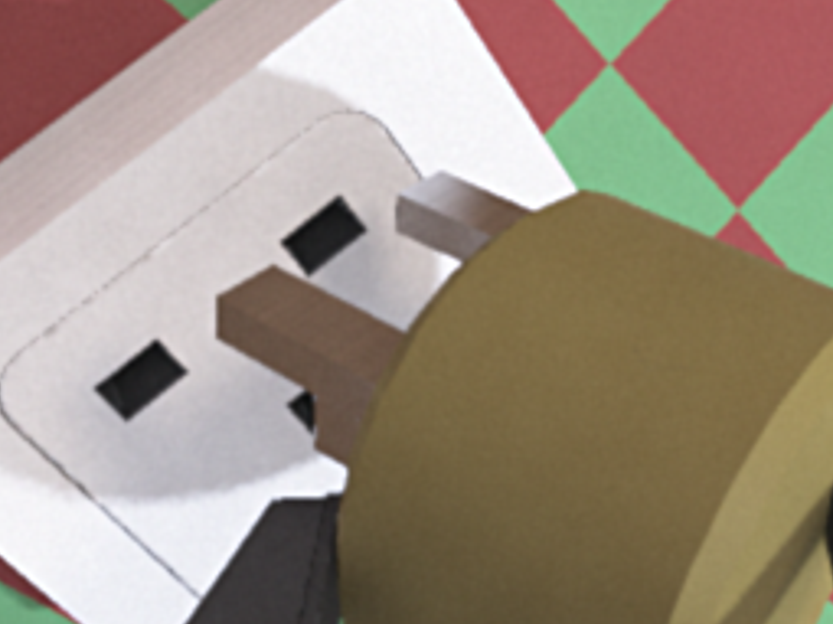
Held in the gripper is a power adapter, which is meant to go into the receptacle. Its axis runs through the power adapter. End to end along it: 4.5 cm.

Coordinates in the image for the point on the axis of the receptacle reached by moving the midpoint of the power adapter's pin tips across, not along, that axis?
(334, 441)
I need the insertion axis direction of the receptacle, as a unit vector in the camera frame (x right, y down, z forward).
[-0.43, -0.32, 0.84]
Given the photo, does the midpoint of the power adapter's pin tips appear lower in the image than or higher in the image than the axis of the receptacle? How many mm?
10.9 mm higher
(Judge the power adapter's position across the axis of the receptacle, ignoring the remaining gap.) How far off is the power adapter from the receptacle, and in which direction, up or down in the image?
10.9 mm up
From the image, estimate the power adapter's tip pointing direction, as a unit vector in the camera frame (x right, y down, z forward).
[-0.82, -0.35, 0.45]
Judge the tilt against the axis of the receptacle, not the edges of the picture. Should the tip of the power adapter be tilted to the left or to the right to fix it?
The tip should be tilted to the right.
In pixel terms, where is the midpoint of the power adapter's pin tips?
(329, 335)
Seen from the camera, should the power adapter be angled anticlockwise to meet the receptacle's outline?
Yes
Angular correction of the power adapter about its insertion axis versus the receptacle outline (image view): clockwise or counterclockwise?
counterclockwise
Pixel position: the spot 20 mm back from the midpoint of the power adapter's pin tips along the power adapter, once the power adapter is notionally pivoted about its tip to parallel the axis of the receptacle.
(409, 447)
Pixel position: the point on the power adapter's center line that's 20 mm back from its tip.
(513, 434)
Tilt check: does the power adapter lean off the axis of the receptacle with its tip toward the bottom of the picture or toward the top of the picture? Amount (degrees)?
10 deg up
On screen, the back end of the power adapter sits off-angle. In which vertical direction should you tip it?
Up
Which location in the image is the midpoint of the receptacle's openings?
(289, 370)
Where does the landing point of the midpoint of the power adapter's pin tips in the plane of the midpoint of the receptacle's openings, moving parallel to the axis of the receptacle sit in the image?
(283, 271)
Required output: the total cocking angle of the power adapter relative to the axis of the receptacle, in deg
32
